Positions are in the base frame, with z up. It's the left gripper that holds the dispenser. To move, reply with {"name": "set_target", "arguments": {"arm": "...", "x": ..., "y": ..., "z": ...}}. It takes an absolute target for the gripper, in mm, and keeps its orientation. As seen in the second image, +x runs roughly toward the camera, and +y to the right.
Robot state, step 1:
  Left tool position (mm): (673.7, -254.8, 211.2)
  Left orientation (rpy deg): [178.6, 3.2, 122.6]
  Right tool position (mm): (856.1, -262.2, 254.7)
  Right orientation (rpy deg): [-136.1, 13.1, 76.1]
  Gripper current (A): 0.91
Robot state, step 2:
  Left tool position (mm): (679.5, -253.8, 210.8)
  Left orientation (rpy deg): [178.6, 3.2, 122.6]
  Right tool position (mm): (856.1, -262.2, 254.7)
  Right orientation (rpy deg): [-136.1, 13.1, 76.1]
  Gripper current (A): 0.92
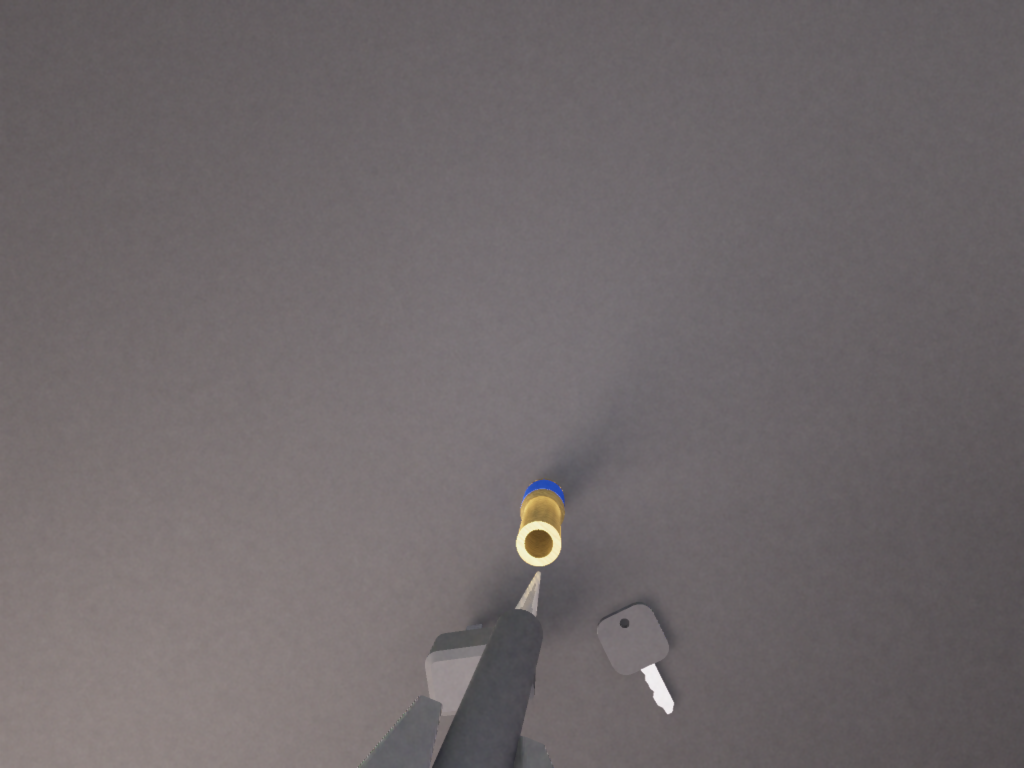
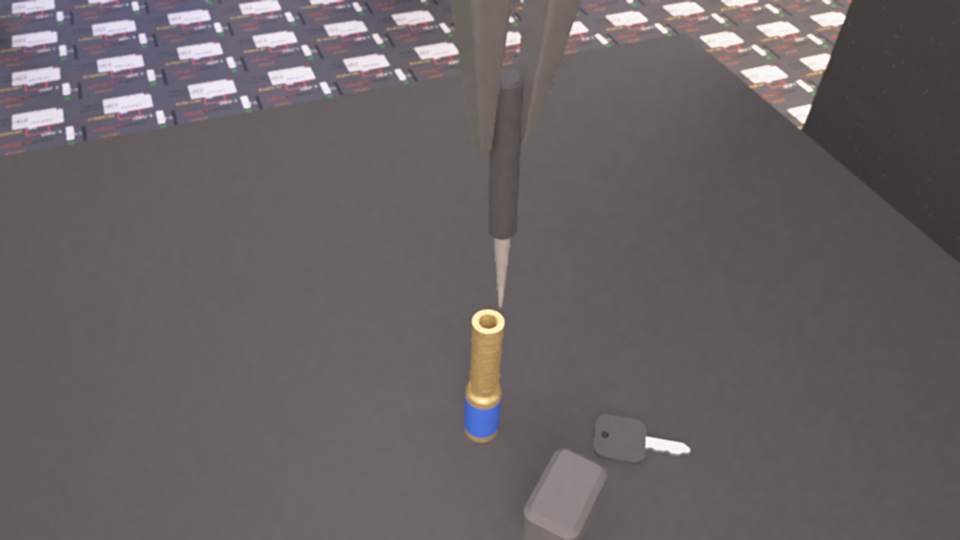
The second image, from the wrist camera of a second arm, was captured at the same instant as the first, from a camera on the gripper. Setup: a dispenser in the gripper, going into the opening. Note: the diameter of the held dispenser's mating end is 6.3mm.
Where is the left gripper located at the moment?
(679.5, -253.8, 210.8)

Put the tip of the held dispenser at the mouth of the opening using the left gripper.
{"name": "set_target", "arguments": {"arm": "left", "x": 676.8, "y": -258.2, "z": 198.3}}
